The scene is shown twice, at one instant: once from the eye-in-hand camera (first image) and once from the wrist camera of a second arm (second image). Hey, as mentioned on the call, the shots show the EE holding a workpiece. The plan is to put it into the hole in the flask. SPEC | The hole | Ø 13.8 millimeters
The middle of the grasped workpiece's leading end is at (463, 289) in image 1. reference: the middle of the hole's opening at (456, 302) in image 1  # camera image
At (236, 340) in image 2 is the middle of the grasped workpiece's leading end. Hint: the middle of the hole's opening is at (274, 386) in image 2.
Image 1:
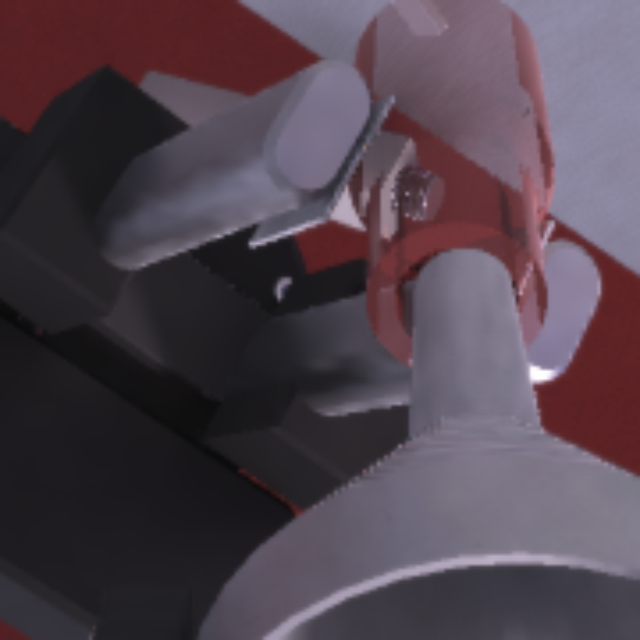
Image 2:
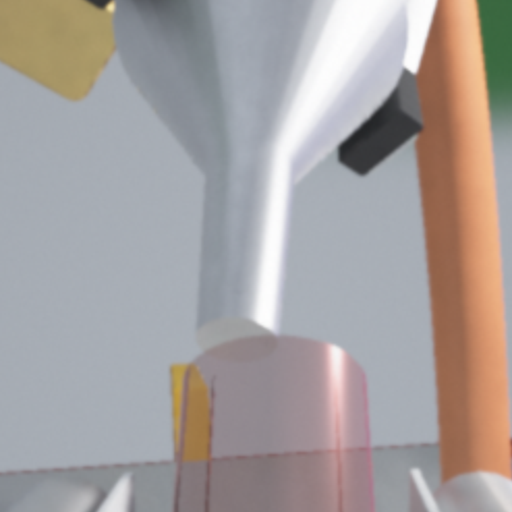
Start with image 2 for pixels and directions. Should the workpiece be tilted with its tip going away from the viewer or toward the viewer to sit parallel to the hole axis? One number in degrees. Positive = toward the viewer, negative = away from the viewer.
1
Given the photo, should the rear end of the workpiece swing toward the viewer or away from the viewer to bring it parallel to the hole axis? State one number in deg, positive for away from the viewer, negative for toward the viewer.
1
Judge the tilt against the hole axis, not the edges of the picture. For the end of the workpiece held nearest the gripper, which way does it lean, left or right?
right
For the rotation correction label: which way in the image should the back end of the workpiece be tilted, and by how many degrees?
Left, 2°
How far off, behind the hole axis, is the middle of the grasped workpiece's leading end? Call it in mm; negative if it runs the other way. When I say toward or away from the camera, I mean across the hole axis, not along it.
7
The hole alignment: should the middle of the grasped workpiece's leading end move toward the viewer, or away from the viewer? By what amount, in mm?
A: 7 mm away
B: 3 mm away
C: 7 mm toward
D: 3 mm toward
C
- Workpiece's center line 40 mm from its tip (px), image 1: (484, 553)
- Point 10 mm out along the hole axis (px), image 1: (459, 352)
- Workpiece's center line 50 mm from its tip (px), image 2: (258, 73)
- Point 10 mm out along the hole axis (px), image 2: (275, 313)
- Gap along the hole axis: 10 mm
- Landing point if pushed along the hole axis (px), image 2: (233, 414)
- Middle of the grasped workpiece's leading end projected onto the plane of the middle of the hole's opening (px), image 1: (461, 239)
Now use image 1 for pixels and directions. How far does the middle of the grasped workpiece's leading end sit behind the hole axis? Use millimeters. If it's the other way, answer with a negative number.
-8
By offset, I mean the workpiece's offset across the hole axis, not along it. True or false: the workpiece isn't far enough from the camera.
True
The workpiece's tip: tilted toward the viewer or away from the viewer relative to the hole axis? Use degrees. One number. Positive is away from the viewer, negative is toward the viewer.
-2
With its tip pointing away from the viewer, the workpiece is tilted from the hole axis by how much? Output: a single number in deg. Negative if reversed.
-2
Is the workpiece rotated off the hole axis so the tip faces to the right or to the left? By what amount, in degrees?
Left, 1 degree
